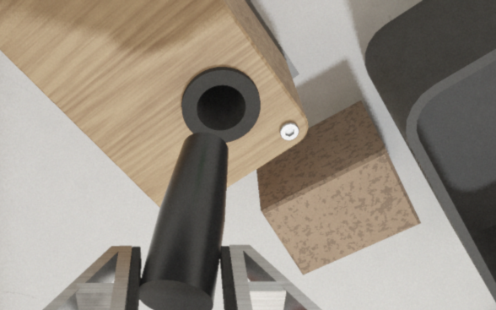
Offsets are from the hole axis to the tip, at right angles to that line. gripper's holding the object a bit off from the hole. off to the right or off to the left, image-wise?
to the left
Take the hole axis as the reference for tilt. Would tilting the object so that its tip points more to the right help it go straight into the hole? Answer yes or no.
no
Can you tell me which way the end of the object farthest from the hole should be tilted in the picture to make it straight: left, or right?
Right
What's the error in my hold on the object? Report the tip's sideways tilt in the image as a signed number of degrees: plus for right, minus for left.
12°
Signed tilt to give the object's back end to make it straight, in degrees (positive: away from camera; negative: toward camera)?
-16°
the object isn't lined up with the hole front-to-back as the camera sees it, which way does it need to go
back, away from the camera
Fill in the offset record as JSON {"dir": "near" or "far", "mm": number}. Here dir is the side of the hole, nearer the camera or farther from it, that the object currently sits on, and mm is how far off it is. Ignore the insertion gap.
{"dir": "near", "mm": 10}
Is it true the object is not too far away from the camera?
Yes
